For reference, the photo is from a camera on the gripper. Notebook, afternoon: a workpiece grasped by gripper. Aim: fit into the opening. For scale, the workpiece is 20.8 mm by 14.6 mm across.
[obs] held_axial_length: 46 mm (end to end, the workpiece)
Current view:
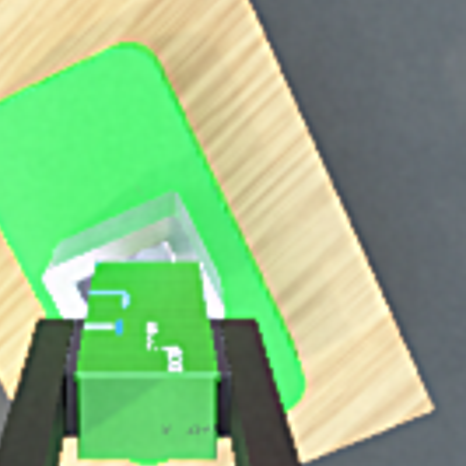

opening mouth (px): (134, 296)
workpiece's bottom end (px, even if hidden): (147, 293)
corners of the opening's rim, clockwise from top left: (74, 285), (164, 245), (194, 307), (105, 345)
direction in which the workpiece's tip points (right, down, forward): [0.00, -0.22, 0.98]
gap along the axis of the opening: 11.9 mm
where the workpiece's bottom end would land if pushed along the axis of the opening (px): (149, 271)

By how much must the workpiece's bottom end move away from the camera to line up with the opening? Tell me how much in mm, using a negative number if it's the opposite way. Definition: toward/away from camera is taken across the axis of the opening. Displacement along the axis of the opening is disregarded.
6.0

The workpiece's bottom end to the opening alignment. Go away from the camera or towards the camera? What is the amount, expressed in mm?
6.0 mm away

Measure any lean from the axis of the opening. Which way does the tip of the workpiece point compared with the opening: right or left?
Left

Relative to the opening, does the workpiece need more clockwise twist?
No.

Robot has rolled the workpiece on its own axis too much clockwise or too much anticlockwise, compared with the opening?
clockwise

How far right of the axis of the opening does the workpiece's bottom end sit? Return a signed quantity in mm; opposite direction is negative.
2.6

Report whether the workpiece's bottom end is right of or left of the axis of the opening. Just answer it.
right

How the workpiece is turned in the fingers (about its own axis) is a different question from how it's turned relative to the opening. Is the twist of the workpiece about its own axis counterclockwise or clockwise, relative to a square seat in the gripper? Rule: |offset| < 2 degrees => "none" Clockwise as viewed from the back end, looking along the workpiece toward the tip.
none
